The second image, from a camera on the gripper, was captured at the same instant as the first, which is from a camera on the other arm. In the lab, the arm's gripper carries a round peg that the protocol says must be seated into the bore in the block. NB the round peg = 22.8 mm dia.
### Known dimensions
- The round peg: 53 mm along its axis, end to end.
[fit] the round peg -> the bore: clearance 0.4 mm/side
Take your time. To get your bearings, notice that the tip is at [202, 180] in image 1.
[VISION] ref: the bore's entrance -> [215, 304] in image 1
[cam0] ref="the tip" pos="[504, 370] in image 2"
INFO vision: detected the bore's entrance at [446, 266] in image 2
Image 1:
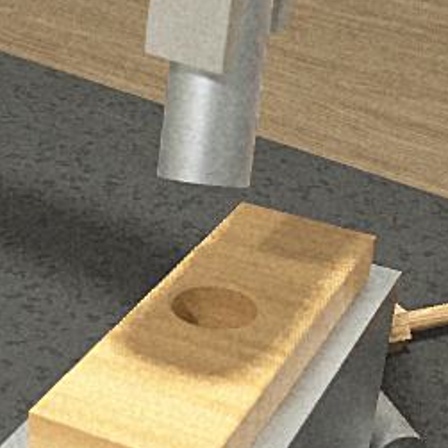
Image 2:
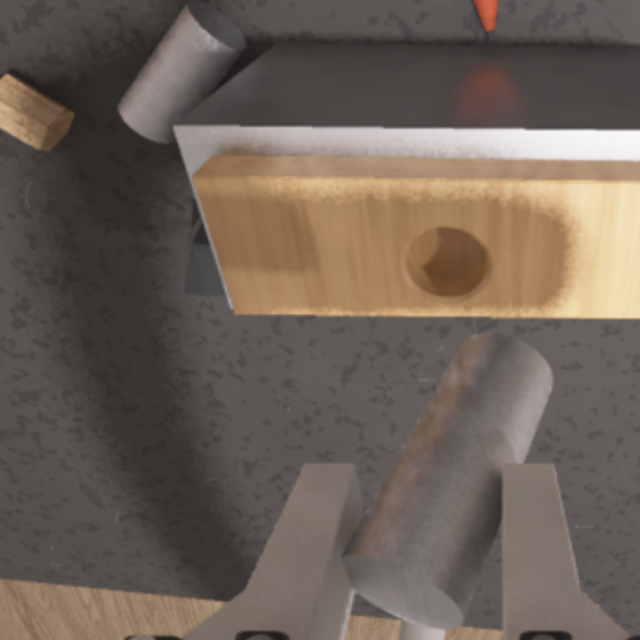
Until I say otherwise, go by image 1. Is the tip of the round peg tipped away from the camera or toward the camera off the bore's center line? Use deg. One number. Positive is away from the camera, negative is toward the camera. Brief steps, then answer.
If it were straight, the round peg would be seen about 65° from end-on
It's seen about 86° from end-on
Its tail end leans 86 - 65 = 21° away from the camera, so its tip points toward the camera
Answer: -21
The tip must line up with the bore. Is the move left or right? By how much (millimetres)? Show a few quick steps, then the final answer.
Tip at [202, 180], bore at [215, 304]
Gap along the axis ≈ 43.4 mm
Pushed straight in, it lands at [189, 330]
Its miss has a component of 22.8 px left
Scale that way ≈ 3.74 px/mm
Offset = 22.8 / 3.74 = 6.1 mm
Answer: right, 6.1 mm
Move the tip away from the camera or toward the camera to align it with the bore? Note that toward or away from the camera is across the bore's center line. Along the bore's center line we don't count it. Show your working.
Image 1: tip at [202, 180], bore at [215, 304]
Image 2: tip at [504, 370], bore at [446, 266]
Let g be the gap along the axis, d the offset away from image 1's camera, and s the offset to the right in image 1
s ≈ -6.1 mm
In image 1 it looks 29.8 mm out along the axis: 0.86 g + 0.51 d + 0.01 s = 29.8
In image 2 it looks 16.0 mm across the axis (right is positive): -0.87 d - 0.49 s = 16.0
Solving: g = 43.6 mm, d = -15.0 mm
Answer: away
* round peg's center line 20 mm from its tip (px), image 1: [213, 98]
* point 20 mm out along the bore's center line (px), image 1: [221, 239]
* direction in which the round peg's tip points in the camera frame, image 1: [-0.11, 0.98, 0.16]
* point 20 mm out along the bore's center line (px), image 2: [440, 307]
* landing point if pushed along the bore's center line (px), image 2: [503, 267]
